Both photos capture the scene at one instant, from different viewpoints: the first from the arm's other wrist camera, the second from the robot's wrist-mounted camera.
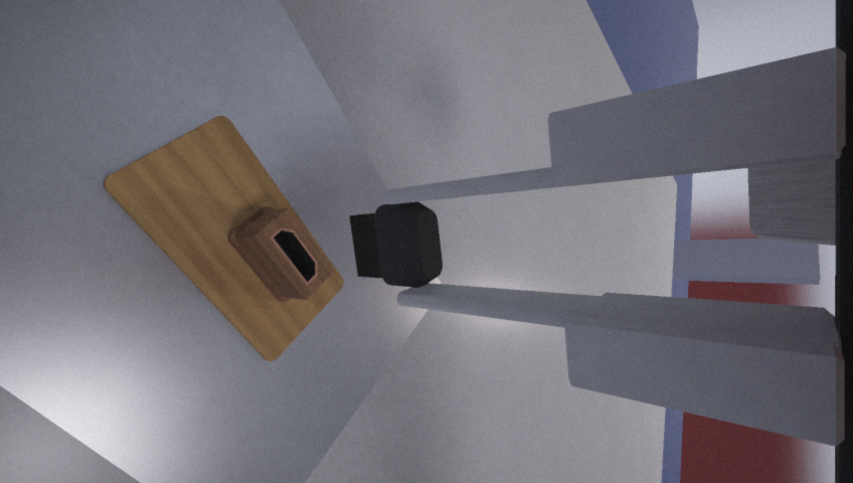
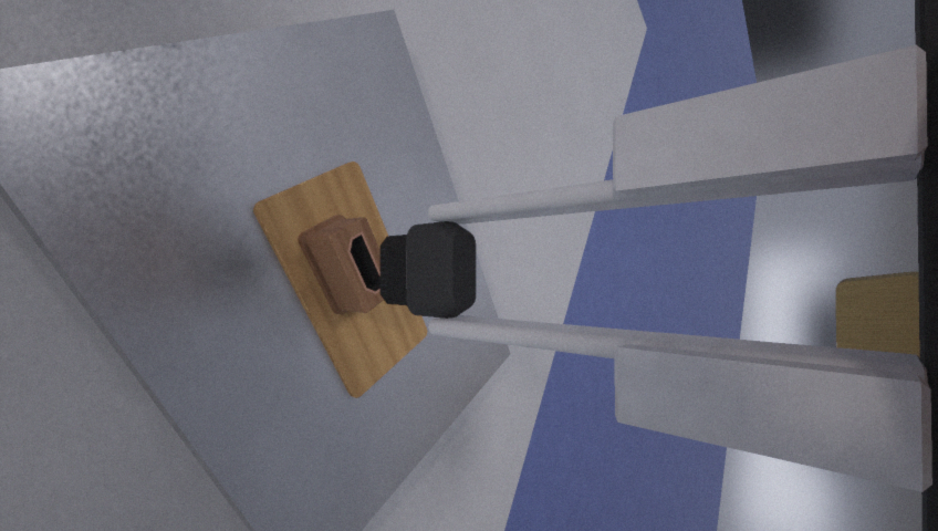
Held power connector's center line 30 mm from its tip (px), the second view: (450, 269)
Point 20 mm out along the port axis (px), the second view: (397, 265)
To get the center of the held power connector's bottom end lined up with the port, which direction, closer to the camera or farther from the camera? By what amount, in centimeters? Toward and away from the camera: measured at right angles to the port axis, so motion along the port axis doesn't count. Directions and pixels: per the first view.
Closer, 1.1 cm
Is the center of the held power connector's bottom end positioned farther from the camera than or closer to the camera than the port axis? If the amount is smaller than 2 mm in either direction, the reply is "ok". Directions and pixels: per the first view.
Farther
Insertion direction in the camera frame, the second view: [-0.76, -0.01, 0.65]
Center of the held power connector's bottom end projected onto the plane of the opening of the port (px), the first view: (320, 246)
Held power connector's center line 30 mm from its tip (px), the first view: (417, 244)
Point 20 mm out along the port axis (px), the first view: (324, 254)
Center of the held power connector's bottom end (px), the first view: (360, 244)
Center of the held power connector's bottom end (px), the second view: (388, 270)
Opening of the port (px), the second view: (365, 265)
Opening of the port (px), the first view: (297, 254)
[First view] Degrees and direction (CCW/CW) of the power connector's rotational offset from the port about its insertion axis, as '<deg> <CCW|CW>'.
28.9 CW
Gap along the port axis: 2.8 cm
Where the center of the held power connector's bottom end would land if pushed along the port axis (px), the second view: (341, 268)
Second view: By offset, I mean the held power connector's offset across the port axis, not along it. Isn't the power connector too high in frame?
No
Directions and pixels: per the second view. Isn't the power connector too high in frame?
No
